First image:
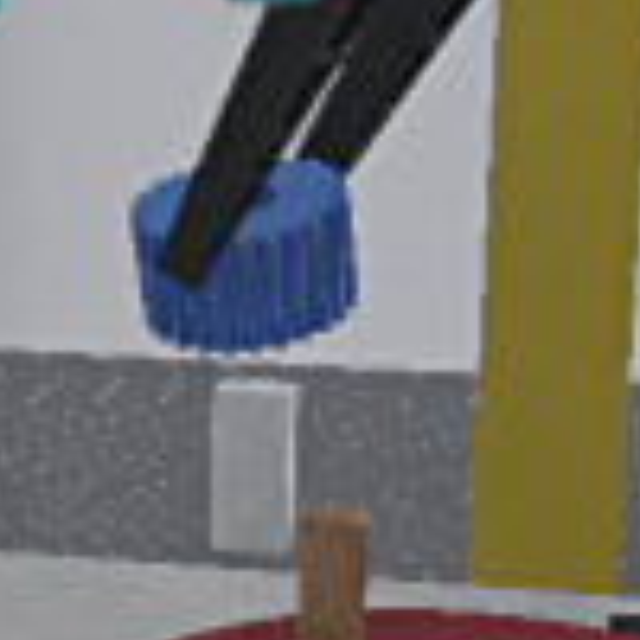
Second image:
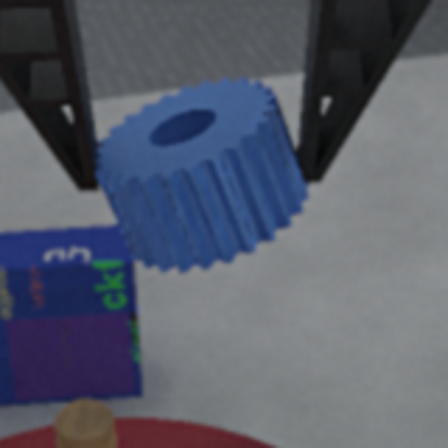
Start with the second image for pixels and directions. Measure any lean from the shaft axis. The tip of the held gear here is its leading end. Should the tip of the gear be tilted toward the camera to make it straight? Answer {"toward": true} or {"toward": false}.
{"toward": false}
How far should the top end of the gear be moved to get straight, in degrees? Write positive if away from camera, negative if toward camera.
-2°
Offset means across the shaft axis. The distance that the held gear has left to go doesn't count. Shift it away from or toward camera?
Toward
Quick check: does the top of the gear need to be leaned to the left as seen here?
No.
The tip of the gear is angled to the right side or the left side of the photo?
It is angled to the right side.
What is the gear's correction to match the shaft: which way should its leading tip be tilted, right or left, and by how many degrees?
Left, 18 degrees
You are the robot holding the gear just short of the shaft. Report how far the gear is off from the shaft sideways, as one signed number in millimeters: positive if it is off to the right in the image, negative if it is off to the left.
+22 mm
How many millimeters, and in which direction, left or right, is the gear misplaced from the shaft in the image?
22 mm, right
